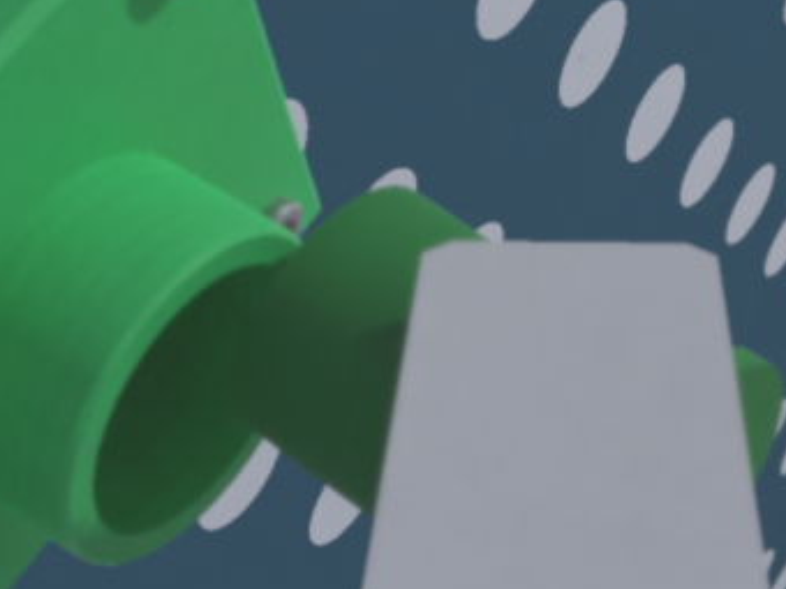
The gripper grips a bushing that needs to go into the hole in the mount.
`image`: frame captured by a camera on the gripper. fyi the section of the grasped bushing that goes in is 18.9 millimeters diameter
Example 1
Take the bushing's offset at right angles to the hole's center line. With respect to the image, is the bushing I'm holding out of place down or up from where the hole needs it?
up
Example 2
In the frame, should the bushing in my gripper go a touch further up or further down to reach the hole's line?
down
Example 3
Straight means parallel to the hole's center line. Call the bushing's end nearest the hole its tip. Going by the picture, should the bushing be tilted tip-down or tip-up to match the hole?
tip-down
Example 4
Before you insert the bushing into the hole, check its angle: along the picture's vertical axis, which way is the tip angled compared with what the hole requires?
Up
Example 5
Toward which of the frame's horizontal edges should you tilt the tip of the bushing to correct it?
Toward the bottom edge
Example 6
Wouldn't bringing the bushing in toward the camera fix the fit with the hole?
Yes
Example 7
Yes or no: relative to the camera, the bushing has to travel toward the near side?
Yes
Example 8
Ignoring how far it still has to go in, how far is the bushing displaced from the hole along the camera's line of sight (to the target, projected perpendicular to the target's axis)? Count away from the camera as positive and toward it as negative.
+4.8 mm
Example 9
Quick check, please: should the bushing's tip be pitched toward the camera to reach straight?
Yes
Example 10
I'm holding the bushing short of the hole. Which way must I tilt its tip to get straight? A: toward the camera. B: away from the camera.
A
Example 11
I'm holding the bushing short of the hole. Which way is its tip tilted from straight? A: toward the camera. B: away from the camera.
B
